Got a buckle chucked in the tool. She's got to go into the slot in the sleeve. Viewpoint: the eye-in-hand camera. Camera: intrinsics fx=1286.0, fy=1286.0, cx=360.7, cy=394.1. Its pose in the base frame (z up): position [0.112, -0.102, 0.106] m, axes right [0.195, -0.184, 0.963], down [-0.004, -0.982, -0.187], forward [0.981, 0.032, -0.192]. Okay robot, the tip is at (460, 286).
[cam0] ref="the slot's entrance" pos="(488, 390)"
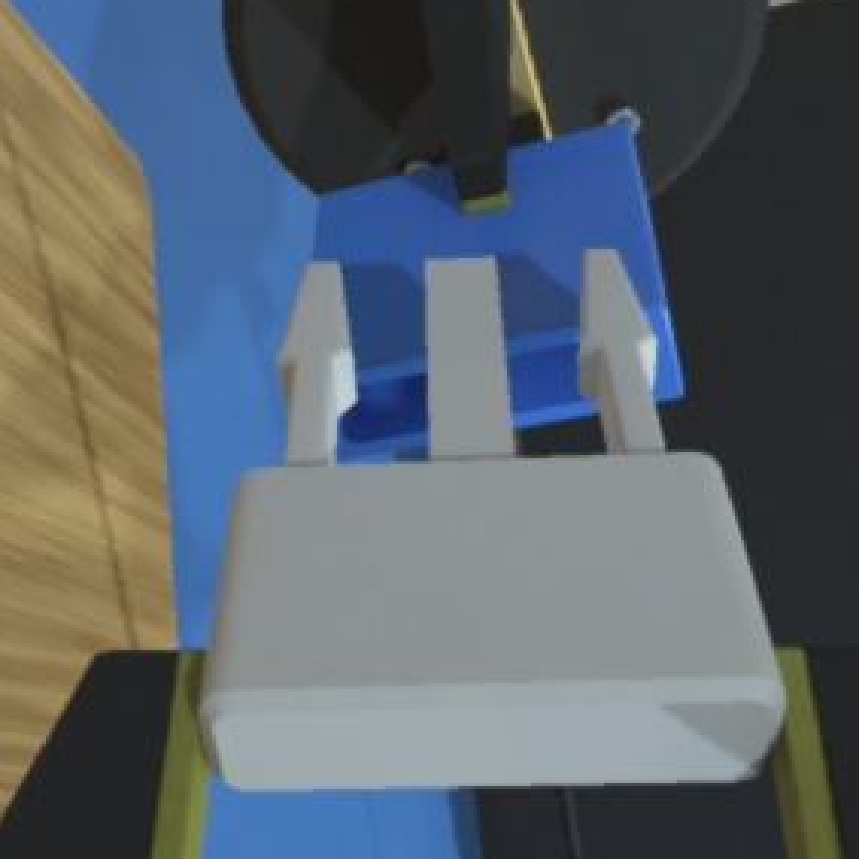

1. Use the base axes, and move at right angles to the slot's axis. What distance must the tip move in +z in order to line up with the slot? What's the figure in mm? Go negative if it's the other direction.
-0.4

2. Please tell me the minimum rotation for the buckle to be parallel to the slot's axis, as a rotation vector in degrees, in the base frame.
[2, -2, 5]

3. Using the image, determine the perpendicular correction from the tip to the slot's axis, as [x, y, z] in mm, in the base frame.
[10.2, -10.7, -0.4]

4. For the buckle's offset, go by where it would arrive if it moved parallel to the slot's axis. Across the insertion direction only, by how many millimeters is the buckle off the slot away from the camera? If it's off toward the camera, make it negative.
-14.6 mm

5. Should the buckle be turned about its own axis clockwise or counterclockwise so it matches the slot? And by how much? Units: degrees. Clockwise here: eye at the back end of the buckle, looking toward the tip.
counterclockwise, 14°

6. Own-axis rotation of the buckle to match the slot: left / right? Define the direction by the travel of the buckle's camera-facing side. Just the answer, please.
left

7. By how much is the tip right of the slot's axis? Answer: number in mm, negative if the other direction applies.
-2.4

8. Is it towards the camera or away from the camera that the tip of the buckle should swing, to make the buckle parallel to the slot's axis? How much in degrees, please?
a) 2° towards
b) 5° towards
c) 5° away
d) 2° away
b

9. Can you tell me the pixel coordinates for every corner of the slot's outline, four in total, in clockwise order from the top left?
(323, 394), (644, 328), (657, 386), (347, 446)

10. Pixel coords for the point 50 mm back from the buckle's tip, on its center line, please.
(488, 737)

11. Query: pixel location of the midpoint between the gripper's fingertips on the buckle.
(485, 662)

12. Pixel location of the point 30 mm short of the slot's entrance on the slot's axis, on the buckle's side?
(497, 636)

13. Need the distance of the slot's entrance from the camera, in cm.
13.0 cm

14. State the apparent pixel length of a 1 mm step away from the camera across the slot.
7.3

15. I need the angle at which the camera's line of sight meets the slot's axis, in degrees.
43°

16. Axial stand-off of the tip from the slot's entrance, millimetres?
1.6 mm

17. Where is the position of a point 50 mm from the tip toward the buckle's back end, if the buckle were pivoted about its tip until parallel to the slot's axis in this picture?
(467, 778)

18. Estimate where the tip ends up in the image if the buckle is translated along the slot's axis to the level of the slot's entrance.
(460, 275)
